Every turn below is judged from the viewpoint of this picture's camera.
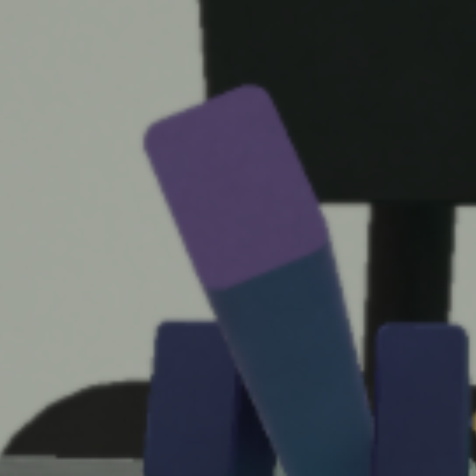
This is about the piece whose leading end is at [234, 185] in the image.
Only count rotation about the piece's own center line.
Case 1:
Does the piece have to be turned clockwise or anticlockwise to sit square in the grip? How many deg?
Clockwise, 25.2°
